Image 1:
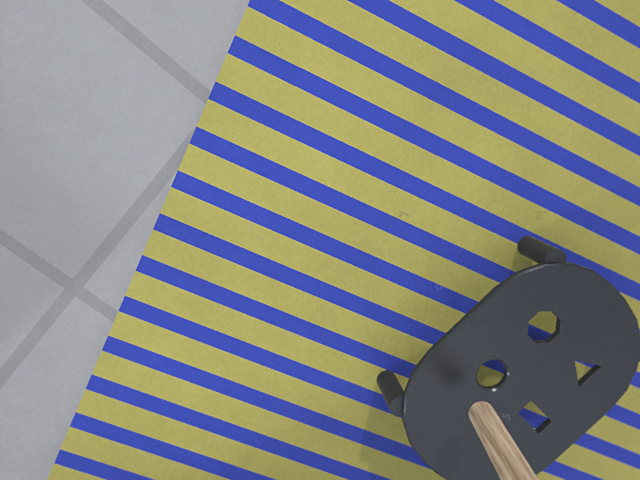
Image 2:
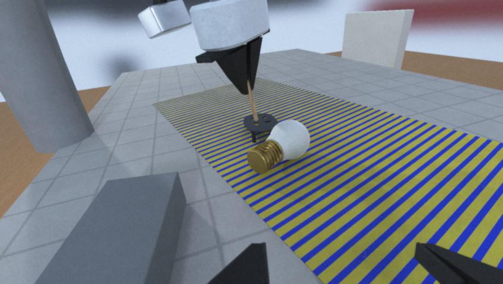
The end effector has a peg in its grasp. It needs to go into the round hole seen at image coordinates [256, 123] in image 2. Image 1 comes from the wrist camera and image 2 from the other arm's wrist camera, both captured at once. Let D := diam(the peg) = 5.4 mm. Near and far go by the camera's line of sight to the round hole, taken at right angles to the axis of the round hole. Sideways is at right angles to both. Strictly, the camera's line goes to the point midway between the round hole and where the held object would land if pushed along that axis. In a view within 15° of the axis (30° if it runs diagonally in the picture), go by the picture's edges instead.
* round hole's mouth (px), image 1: (492, 375)
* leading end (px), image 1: (481, 413)

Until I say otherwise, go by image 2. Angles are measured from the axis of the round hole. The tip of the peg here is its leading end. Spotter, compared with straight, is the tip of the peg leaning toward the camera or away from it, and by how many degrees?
Away from the camera, 5°

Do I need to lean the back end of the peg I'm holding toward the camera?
No.
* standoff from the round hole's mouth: 9 mm
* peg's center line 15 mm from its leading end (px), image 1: (501, 448)
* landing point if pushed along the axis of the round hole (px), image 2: (256, 125)
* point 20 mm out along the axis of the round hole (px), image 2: (255, 109)
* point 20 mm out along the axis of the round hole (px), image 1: (535, 422)

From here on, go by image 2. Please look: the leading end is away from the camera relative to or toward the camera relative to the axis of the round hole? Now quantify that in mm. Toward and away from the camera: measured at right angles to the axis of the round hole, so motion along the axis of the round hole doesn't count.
7 mm toward

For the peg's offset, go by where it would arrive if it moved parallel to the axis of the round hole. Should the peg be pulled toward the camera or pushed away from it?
pushed
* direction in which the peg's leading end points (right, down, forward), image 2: [0.23, 0.80, 0.55]
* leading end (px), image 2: (256, 119)
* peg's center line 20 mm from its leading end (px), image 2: (252, 105)
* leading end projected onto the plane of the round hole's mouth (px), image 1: (466, 393)

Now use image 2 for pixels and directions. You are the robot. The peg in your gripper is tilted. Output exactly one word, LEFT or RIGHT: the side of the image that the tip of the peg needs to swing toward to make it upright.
LEFT

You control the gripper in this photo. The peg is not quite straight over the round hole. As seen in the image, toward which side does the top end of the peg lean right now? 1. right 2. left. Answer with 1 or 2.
2

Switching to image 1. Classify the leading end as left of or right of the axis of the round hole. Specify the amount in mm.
7 mm left
